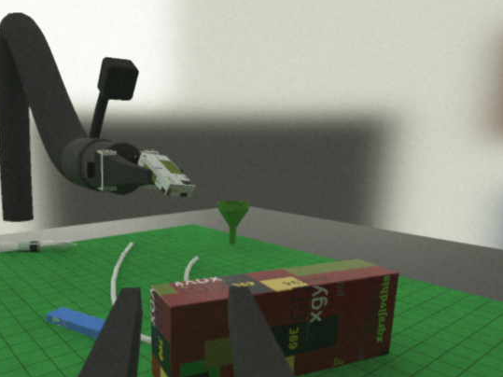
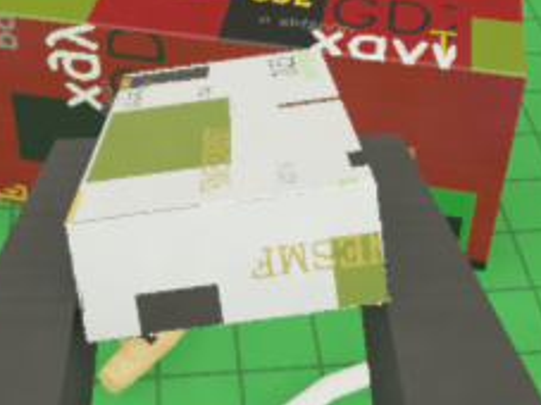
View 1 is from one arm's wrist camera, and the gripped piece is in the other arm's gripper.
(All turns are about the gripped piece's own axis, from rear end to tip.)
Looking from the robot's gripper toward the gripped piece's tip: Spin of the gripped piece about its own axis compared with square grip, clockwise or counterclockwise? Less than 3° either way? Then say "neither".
Counterclockwise
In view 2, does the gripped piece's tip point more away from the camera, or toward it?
Away
